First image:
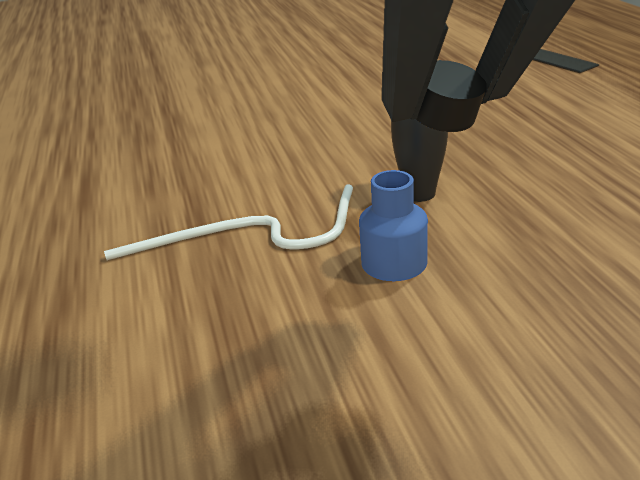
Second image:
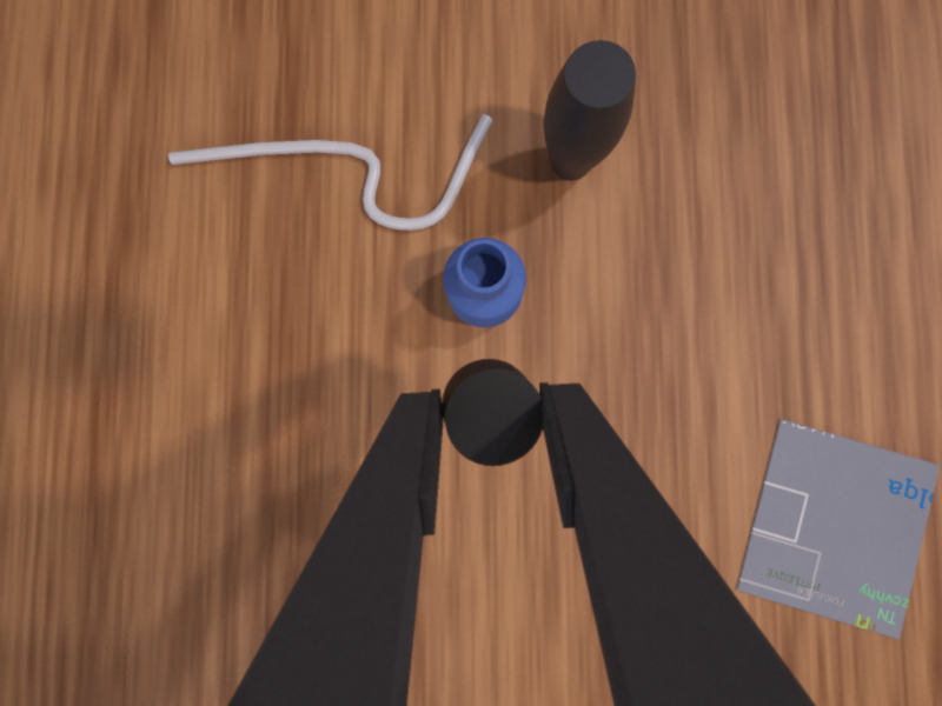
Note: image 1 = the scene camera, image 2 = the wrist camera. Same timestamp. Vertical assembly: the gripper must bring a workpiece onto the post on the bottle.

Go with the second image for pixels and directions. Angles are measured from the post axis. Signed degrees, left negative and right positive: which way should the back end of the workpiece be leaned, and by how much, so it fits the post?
-8°
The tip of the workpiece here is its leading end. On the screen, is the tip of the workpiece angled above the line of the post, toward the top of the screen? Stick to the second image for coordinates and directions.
Yes
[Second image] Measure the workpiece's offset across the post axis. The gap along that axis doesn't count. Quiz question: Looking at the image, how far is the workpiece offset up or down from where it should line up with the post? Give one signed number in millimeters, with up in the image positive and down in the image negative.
-44 mm
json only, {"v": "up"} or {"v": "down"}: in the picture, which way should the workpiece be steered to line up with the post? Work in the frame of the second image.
{"v": "up"}
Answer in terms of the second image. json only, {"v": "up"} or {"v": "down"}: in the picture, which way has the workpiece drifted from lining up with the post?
{"v": "down"}
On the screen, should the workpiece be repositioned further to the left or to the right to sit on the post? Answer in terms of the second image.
It should be repositioned further to the left.
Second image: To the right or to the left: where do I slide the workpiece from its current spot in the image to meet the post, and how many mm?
To the left, 1 mm
